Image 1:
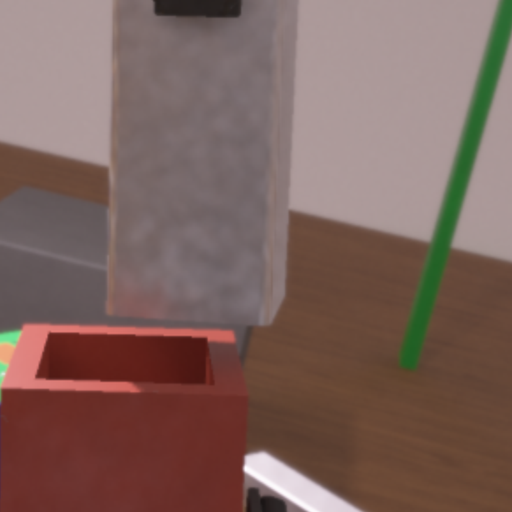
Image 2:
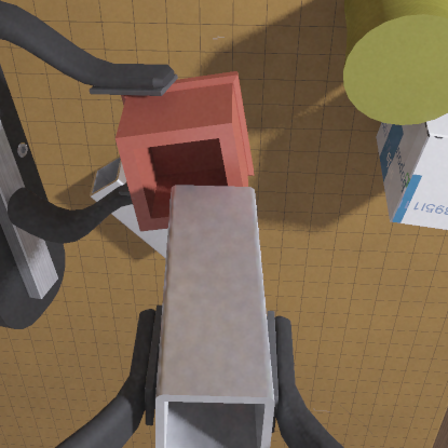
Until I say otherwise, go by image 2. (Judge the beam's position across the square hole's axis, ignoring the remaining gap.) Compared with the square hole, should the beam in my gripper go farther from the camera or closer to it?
It should go closer to the camera.
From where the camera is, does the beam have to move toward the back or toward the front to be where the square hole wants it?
front
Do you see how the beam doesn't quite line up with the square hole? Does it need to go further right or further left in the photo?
It needs to go further left.
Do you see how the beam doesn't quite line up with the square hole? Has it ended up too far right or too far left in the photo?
It's ended up too far right.
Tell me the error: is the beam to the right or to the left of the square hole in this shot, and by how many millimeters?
To the right, 8 millimeters
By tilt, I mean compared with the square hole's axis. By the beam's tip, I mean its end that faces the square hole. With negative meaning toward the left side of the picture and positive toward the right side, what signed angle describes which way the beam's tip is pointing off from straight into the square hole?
-1.9°
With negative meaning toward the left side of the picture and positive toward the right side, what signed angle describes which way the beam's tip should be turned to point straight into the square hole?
+1.9°
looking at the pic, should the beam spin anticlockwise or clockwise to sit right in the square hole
anticlockwise
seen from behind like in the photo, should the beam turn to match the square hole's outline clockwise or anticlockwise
anticlockwise
